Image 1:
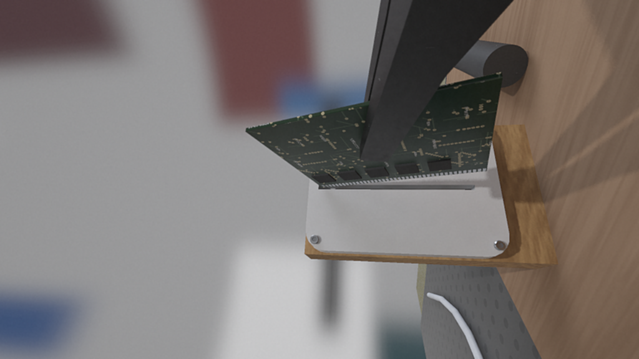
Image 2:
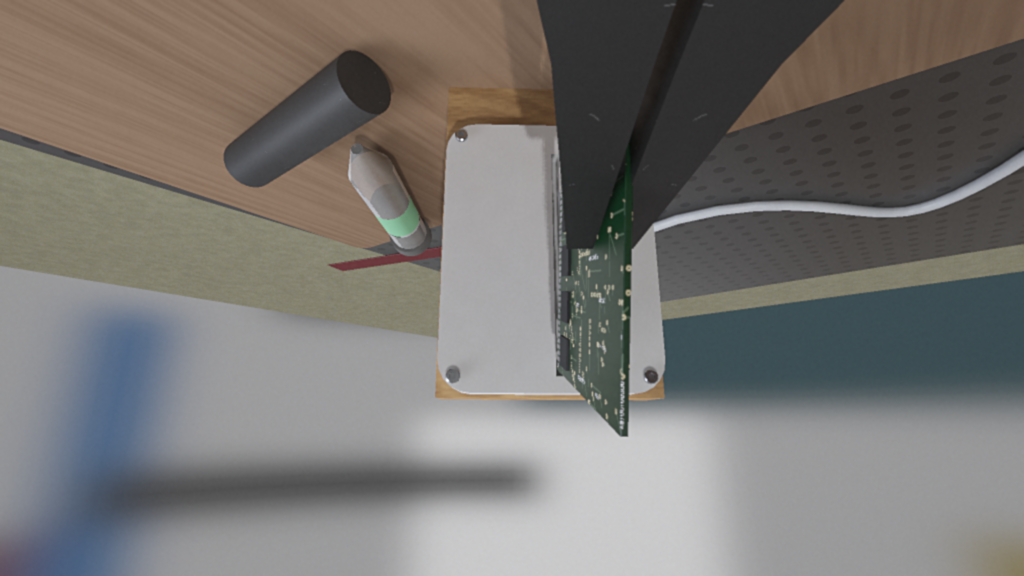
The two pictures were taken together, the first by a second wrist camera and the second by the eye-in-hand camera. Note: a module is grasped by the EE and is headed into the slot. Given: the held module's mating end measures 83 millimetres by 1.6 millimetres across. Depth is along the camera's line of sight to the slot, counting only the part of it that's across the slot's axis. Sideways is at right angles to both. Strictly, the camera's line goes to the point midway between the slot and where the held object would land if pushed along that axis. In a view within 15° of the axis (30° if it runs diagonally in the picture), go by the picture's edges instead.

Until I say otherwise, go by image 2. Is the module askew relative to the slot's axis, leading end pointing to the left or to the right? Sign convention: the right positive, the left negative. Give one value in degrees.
-8
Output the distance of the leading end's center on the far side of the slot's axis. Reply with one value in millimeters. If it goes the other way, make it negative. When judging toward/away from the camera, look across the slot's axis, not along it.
0.1
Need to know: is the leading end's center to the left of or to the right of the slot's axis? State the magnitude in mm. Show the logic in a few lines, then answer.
Leading end at [561, 246], slot at [557, 257]
Gap along the axis ≈ 11.6 mm
Pushed straight in, it lands at [557, 257]
Its miss has a component of 0.1 px to the left
Scale that way ≈ 2.78 px/mm
Offset = 0.1 / 2.78 = 0.0 mm
Final answer: 0.0 mm
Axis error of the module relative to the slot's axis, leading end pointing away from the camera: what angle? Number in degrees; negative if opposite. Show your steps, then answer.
Leading end at [561, 246]
50 mm back along its center line: [600, 229]
If it were straight, that would be at [589, 171]
The difference has a component of 47.0 px nearer to the camera
At about 3.89 px/mm, that's 47.0 / 3.89 = 12.1 mm
Its rear end leans asin(12.1 / 50) = 14° that way, so its leading end points further from the camera
Final answer: 14
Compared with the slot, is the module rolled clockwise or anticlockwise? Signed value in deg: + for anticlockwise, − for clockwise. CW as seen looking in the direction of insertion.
0
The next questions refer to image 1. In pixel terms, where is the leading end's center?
[395, 179]
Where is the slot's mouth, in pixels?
[393, 187]
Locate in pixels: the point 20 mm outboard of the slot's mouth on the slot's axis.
[396, 172]
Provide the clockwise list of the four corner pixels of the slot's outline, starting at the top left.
[319, 184], [473, 184], [473, 189], [319, 189]
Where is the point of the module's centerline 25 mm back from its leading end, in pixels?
[383, 160]
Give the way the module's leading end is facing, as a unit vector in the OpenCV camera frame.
[0.42, 0.33, 0.85]
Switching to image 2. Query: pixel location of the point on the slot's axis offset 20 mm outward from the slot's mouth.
[565, 237]
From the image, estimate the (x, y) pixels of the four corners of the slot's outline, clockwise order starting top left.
[551, 155], [558, 155], [564, 374], [556, 374]
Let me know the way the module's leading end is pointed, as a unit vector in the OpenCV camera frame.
[-0.08, -0.01, 1.00]
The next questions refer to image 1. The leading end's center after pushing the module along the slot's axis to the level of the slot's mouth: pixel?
[393, 187]
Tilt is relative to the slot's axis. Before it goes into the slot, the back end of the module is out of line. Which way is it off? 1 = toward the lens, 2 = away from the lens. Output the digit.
1
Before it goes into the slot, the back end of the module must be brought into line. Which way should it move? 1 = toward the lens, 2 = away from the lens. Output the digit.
2
